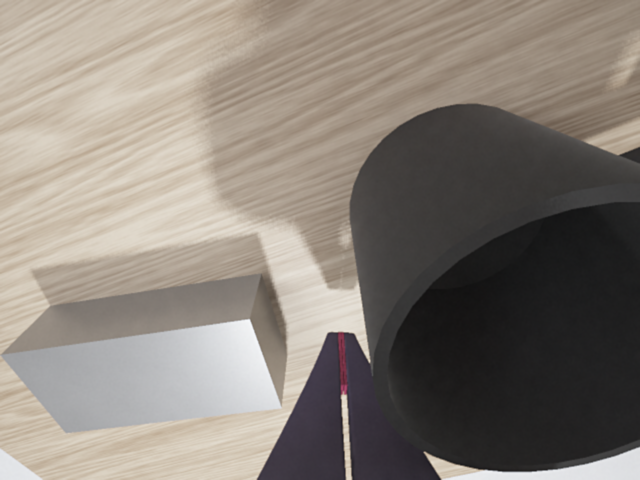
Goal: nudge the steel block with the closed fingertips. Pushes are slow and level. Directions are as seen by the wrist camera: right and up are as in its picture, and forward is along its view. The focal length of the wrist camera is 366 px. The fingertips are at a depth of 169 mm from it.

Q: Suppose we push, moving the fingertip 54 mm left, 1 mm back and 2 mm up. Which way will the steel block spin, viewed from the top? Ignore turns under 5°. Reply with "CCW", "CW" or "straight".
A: CCW
